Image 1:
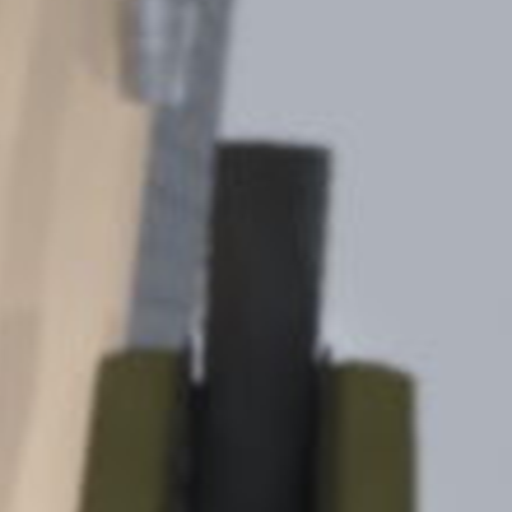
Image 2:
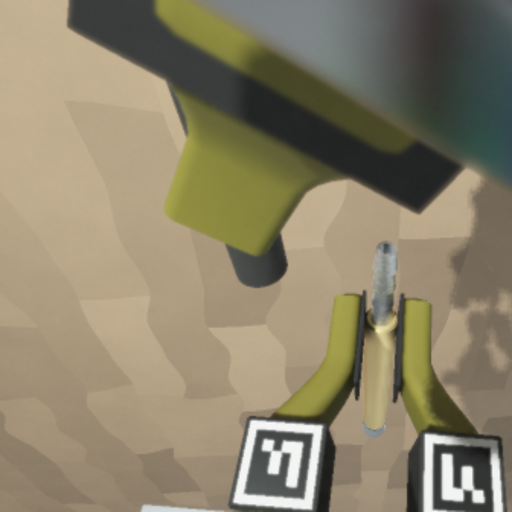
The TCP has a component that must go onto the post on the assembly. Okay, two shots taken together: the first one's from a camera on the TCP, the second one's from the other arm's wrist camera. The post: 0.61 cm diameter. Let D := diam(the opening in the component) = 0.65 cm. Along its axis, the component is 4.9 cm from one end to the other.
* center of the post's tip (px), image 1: (150, 99)
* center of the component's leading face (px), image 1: (274, 144)
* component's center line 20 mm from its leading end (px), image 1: (258, 358)
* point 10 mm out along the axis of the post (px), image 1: (145, 234)
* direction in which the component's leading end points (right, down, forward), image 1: [0.07, -1.00, 0.03]
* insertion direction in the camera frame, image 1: [0.03, -1.00, 0.07]
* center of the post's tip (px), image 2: (386, 248)
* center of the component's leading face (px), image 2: (262, 268)
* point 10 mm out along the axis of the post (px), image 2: (388, 218)
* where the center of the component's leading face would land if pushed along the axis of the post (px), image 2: (262, 269)
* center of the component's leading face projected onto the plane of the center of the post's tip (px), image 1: (274, 139)
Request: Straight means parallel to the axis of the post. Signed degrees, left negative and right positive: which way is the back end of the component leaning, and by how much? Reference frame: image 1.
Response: -2°
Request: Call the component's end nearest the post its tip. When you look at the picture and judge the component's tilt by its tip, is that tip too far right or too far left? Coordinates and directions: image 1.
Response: The tip is too far right.
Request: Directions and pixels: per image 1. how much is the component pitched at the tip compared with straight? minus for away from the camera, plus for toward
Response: +2°
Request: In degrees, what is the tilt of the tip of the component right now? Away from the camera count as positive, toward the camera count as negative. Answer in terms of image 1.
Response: -2°
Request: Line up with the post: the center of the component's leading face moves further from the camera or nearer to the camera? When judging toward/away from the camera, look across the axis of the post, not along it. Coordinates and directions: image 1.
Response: nearer
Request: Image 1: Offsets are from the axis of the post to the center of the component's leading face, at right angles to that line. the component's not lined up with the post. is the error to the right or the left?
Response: to the right
